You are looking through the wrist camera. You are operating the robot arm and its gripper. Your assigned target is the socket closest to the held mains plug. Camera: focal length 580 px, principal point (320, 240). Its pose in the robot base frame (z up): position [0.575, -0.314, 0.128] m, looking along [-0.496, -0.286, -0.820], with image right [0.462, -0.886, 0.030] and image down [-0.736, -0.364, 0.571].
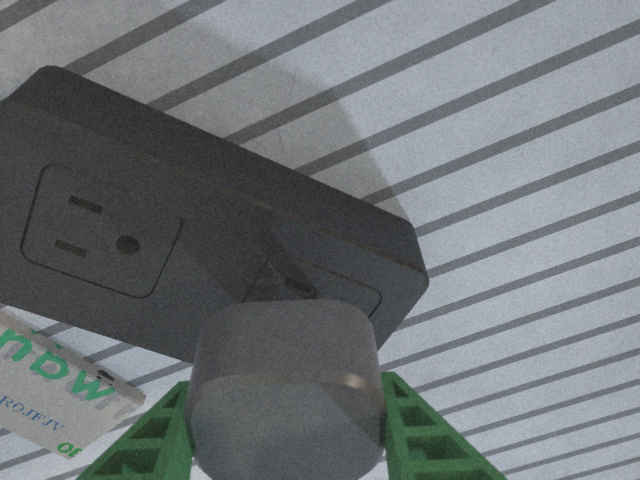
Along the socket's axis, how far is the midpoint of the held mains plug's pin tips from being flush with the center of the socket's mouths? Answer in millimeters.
1.2 mm
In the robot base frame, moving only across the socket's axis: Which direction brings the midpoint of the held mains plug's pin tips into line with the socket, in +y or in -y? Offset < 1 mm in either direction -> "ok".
-y
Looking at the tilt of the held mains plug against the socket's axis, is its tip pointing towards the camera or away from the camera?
away
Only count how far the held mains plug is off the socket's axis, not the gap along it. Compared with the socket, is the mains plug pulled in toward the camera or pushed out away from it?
Pulled in
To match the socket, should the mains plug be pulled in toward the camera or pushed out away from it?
Pushed out
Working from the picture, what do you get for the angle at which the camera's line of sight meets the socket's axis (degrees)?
42
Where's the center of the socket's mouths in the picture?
(305, 311)
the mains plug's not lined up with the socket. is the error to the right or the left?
to the left
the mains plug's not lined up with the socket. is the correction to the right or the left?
to the right
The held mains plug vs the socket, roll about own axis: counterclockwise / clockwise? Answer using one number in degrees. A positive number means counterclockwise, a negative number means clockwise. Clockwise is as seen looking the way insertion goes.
29
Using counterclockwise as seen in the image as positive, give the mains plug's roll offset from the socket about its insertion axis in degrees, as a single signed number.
29
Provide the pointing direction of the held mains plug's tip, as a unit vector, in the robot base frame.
[-0.03, -0.02, -1.00]
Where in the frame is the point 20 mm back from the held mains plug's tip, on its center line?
(288, 367)
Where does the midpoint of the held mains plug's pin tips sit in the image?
(290, 306)
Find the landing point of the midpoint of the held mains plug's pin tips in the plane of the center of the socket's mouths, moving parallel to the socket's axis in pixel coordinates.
(290, 302)
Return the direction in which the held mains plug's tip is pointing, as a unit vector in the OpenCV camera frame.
[-0.03, -0.55, 0.84]
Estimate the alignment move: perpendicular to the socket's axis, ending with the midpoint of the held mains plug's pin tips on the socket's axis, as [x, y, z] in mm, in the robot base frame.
[-1.0, -4.7, 0.0]
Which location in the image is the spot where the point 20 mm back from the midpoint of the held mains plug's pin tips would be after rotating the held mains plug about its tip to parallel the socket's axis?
(288, 369)
